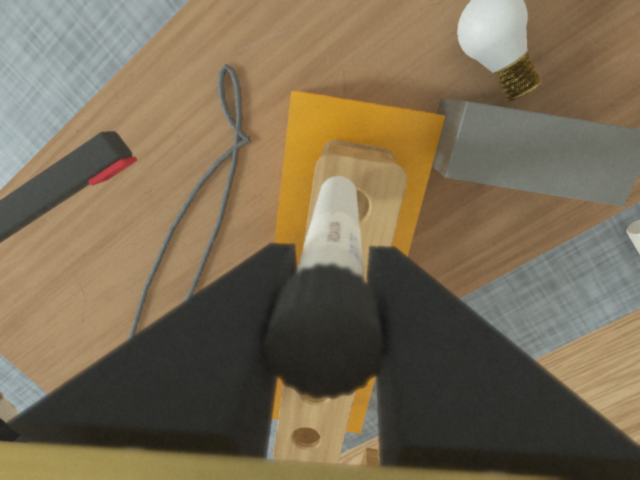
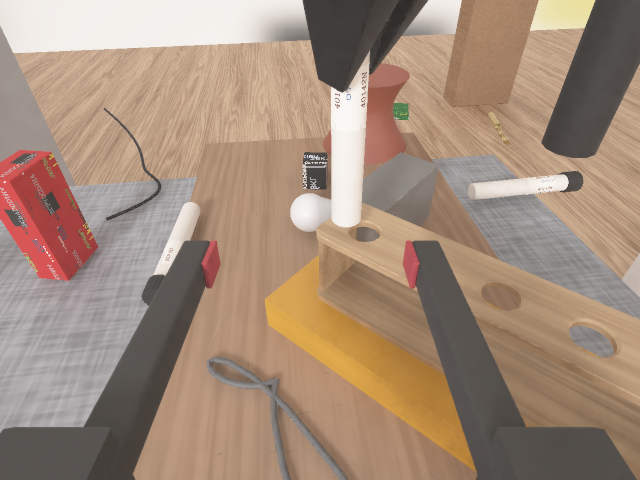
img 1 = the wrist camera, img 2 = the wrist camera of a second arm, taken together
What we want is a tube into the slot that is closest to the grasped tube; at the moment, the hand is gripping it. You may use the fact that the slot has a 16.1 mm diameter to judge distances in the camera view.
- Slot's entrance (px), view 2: (364, 230)
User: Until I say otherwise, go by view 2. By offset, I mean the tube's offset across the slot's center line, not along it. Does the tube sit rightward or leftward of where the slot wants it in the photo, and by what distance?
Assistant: Leftward, 9.5 mm
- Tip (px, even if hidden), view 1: (338, 193)
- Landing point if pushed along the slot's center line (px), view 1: (338, 188)
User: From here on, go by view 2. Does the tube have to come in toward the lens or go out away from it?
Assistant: out
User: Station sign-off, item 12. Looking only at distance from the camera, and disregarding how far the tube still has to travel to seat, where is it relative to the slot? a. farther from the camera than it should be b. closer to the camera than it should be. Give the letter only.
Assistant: b
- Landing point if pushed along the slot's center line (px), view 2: (345, 231)
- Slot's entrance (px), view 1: (350, 207)
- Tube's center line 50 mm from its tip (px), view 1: (334, 237)
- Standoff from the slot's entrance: 7.4 mm
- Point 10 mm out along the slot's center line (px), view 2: (365, 214)
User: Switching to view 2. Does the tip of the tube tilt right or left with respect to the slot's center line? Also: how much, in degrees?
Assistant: Right, 1°
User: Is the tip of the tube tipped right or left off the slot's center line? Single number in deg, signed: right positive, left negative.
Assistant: 1
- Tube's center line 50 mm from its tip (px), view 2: (348, 122)
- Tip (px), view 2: (346, 219)
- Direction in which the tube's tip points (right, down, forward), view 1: [0.07, -0.36, 0.93]
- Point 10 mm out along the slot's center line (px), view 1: (350, 214)
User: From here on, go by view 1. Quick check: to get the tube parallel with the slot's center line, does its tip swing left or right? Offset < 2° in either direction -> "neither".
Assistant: neither
